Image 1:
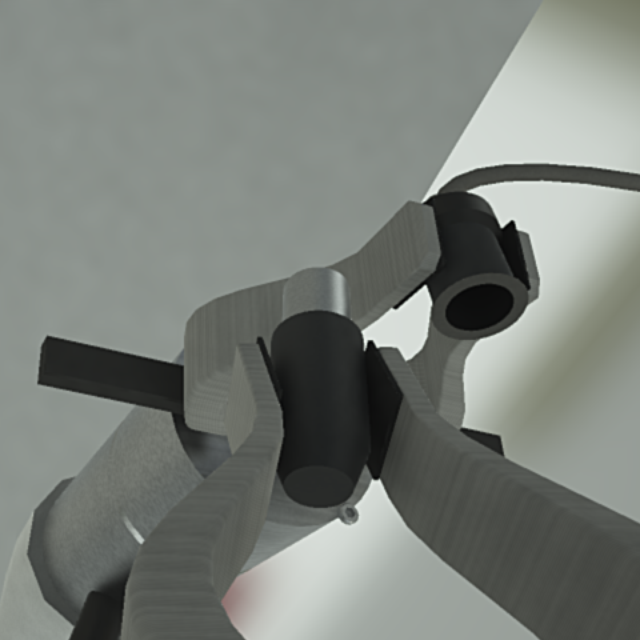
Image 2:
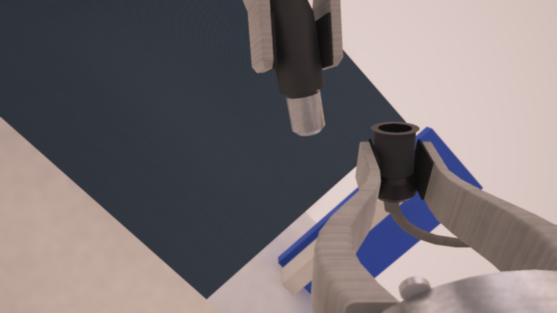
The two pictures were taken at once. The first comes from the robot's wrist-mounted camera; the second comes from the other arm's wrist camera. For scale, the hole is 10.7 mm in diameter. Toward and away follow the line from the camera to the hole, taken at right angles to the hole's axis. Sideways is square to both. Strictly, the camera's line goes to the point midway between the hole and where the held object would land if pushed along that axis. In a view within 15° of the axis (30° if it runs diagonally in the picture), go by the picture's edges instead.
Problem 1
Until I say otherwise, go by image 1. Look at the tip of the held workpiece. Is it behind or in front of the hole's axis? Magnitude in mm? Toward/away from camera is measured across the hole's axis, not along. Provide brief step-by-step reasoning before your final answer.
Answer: Image 1: tip at (316, 286), hole at (479, 307)
Image 2: tip at (309, 131), hole at (395, 128)
Let g be the gap along the axis, d the offset away from image 1's camera, and s the offset to the right in image 1
s ≈ -23.0 mm
In image 1 it looks -12.1 mm out along the axis: 0.72 g + 0.69 d + 0.07 s = -12.1
In image 2 it looks -1.8 mm out along the axis: 0.96 g - 0.14 d + 0.24 s = -1.8
Solving: g = 1.4 mm, d = -16.7 mm
Answer: in front, 16.7 mm

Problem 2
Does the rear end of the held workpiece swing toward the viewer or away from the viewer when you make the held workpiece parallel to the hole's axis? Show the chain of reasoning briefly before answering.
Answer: If it were straight, the held workpiece would be seen about 42° from end-on
It's seen about 39° from end-on
Its rear end leans 42 - 39 = 3° toward the viewer, so its tip points away from the viewer
Answer: away

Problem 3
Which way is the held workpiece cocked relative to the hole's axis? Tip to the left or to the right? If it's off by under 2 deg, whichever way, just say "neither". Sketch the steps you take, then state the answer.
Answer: Tip at (316, 286)
30 mm back along its center line: (317, 420)
If it were straight, that would be at (346, 424)
The difference has a component of 25.5 px to the left
At about 7.32 px/mm, that's 25.5 / 7.32 = 3.5 mm
Its rear end leans asin(3.5 / 30) = 7° that way, so its tip points to the right
Answer: right

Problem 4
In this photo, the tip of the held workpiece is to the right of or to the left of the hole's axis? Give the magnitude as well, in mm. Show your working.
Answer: Tip at (316, 286), hole at (479, 307)
Gap along the axis ≈ 1.5 mm
Pushed straight in, it lands at (314, 280)
Its miss has a component of 148.6 px to the left
Scale that way ≈ 6.45 px/mm
Offset = 148.6 / 6.45 = 23.0 mm
Answer: left, 23.0 mm
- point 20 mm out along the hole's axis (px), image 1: (514, 395)
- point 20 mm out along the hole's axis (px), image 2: (397, 65)
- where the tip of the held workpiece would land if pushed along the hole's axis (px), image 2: (309, 136)

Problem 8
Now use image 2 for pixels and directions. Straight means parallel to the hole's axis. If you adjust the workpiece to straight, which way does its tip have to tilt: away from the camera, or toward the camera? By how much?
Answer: Toward the camera, 3 degrees

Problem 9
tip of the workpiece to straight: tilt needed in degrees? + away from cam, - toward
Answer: -3°
